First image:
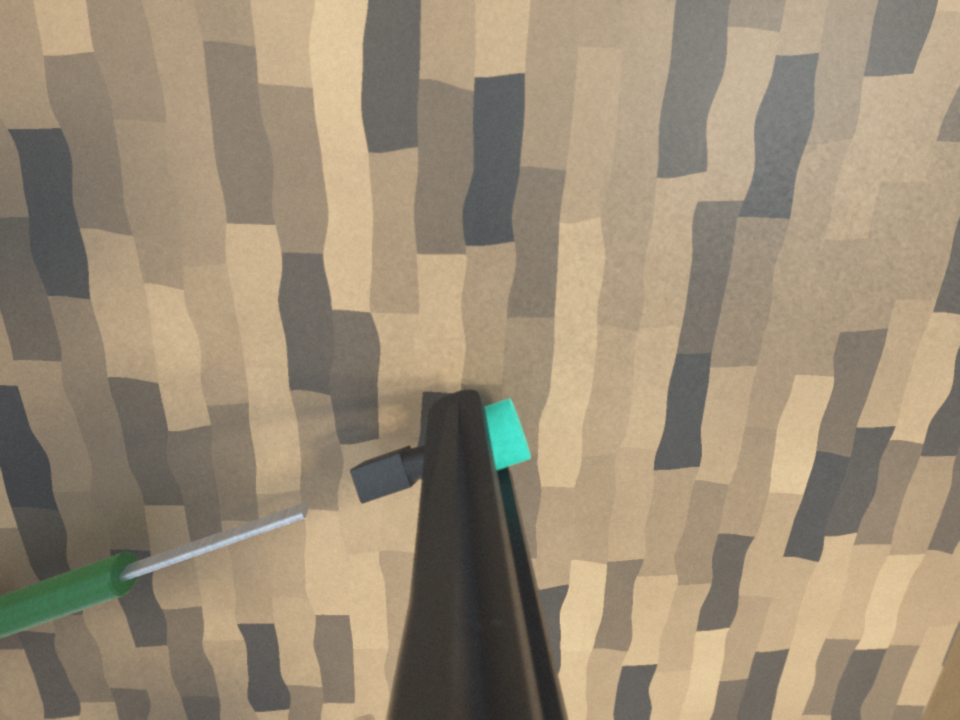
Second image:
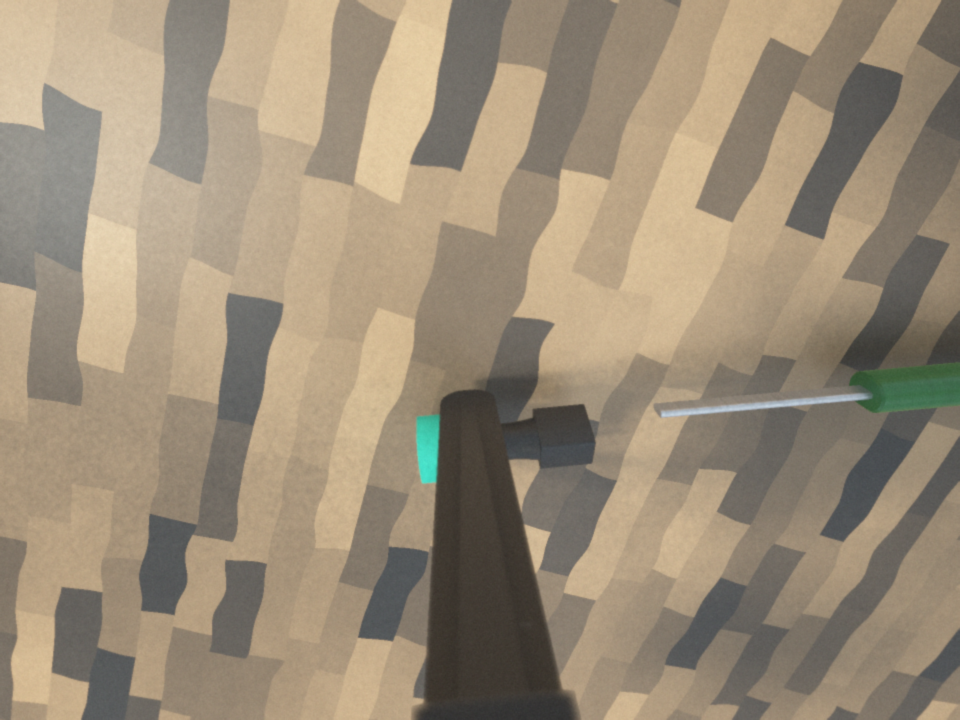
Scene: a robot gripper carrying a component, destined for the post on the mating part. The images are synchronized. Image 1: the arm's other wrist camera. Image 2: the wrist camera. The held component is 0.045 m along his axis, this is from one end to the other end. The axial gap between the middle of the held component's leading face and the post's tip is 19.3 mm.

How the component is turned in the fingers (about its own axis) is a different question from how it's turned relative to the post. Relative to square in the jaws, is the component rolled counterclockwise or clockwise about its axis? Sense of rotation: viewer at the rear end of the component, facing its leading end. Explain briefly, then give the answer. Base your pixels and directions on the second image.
Across its leading end, its midline runs from [582, 414] to [594, 454]
Square in the fingers, that would run from [582, 421] to [595, 446]
So it's rolled about 23° clockwise
=> clockwise
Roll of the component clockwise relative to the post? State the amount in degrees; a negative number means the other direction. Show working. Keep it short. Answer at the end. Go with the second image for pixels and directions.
Across its leading end, its midline runs from [582, 414] to [594, 454]
Matched to the post, that would run from [582, 421] to [595, 446]
So it's rolled about 23° clockwise
=> +23
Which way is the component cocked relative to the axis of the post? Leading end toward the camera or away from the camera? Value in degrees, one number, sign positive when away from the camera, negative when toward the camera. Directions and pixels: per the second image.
+1
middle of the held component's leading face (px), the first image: [362, 481]
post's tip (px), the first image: [305, 509]
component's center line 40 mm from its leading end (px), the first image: [502, 434]
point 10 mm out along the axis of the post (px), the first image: [338, 498]
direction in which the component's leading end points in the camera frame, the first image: [-0.94, 0.33, 0.10]
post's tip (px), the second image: [657, 410]
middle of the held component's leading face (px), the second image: [588, 433]
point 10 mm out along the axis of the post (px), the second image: [620, 413]
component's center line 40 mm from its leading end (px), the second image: [438, 447]
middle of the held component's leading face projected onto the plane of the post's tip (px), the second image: [659, 427]
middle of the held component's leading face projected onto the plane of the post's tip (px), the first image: [297, 504]
